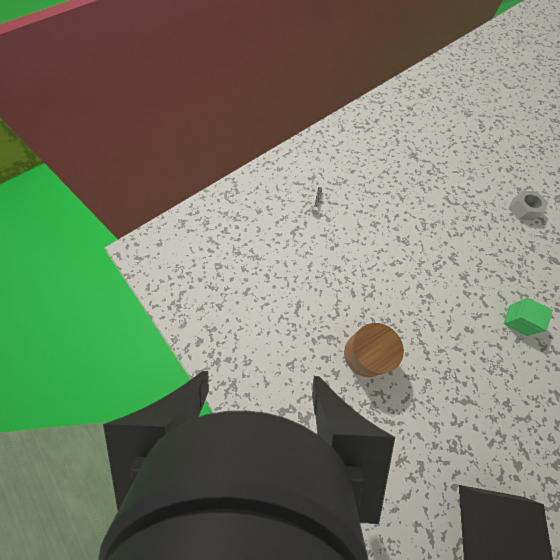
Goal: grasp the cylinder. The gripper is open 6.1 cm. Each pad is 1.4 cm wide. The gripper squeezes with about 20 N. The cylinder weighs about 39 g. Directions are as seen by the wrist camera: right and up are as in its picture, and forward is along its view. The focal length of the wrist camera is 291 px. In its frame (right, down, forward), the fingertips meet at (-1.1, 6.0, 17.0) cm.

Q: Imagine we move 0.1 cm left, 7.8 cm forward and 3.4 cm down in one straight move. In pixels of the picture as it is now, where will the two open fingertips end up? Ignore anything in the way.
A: (230, 388) and (301, 391)

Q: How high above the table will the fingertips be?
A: 4.0 cm

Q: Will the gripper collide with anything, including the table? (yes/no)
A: no
